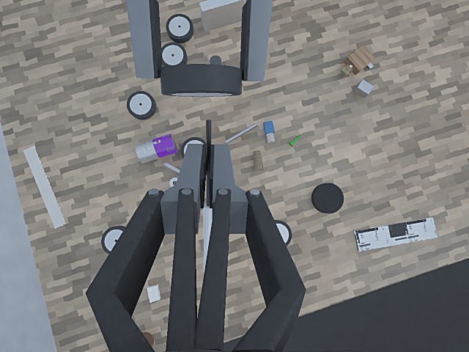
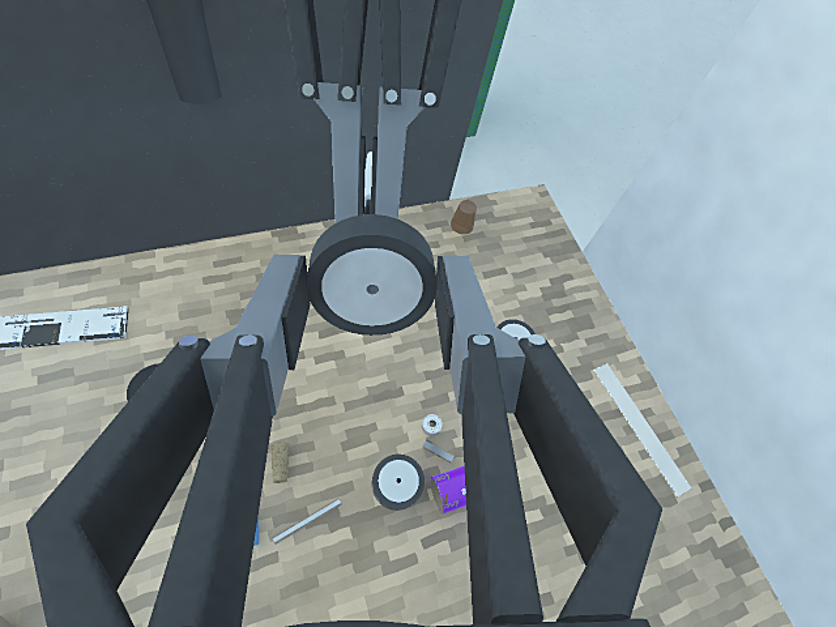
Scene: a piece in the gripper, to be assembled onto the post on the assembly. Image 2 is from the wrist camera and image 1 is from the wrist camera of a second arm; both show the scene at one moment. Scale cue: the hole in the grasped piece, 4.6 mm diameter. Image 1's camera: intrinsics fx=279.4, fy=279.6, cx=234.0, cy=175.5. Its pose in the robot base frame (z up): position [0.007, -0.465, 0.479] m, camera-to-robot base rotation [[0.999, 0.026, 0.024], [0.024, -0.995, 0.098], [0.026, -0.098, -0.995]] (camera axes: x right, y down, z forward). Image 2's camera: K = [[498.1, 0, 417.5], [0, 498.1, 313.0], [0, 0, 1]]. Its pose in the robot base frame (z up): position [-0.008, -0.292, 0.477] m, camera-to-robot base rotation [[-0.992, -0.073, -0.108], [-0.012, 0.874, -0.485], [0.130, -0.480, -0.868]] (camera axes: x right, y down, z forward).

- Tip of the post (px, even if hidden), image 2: (364, 255)
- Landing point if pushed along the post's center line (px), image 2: (373, 248)
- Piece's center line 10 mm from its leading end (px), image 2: (372, 283)
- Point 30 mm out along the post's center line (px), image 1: (208, 68)
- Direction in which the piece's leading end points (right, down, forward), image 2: [-0.07, -0.68, 0.73]
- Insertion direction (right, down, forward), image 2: [-0.05, -0.55, 0.83]
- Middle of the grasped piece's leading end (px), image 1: (202, 94)
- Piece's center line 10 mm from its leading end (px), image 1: (201, 77)
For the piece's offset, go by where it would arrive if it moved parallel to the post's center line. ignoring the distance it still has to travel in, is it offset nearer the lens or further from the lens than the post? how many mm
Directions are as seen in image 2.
nearer the lens, 3.3 mm
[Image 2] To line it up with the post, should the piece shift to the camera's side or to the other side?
the other side
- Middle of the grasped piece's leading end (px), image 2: (372, 266)
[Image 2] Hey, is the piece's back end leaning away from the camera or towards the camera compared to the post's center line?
Away
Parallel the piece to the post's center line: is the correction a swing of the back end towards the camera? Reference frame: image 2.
Yes
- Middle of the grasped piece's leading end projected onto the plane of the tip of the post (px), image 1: (202, 120)
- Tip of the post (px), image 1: (208, 120)
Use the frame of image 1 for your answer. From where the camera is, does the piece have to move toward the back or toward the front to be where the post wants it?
back
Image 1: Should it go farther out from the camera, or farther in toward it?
Farther out from the camera, 3.0 mm.
